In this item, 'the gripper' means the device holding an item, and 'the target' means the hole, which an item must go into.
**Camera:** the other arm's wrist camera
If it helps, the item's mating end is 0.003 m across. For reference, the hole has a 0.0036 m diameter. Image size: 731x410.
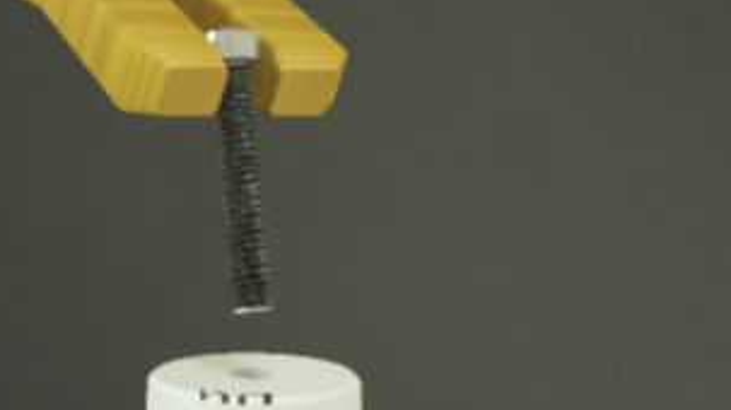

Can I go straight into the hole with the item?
Not yet. Tilt the item's back end 6.6° right and 13.0° closer to the camera, pivoting on its leading end. Then push it straight in.
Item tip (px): [252, 312]
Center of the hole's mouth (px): [254, 373]
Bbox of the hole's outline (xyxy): [228, 368, 280, 379]
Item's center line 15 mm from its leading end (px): [232, 99]
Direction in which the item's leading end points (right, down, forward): [0.10, 0.94, -0.34]
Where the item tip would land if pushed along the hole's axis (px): [251, 373]
